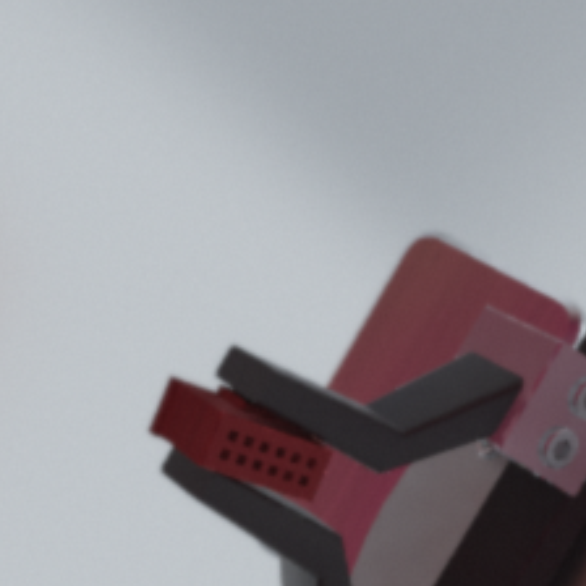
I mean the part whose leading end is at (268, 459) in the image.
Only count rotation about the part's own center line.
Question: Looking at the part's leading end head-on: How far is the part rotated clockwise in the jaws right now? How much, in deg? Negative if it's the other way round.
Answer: -9
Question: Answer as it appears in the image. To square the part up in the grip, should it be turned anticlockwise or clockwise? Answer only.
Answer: clockwise
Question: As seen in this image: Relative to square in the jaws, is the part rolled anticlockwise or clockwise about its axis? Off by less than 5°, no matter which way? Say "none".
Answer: anticlockwise
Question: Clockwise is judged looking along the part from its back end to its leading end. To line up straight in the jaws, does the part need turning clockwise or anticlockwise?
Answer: anticlockwise
